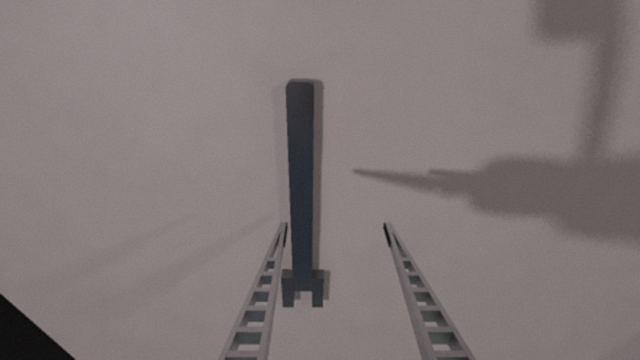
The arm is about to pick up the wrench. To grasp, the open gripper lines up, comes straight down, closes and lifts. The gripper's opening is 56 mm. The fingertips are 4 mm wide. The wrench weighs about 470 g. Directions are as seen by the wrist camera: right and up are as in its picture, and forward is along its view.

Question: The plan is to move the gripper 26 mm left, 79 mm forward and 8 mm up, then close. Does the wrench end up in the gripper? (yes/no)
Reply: yes

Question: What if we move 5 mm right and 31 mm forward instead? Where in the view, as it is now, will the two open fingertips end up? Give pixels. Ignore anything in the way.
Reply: (299, 217) and (380, 217)

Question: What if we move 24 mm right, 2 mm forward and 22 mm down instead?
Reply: (328, 261) and (423, 261)
